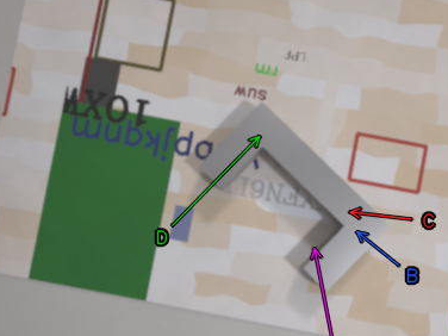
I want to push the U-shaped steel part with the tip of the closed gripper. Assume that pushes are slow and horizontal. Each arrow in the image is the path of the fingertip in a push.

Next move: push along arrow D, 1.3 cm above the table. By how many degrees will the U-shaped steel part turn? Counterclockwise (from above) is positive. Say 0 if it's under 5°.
-30
